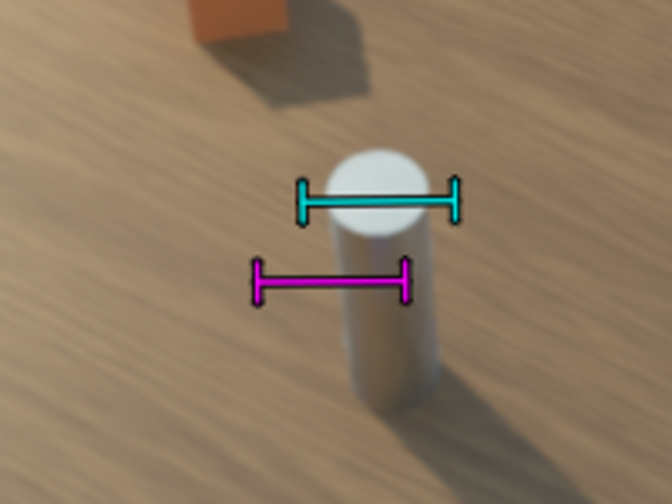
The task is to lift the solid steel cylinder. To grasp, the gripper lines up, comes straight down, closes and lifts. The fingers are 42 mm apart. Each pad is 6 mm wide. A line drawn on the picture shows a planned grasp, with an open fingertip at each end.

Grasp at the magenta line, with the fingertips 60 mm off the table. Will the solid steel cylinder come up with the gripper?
No
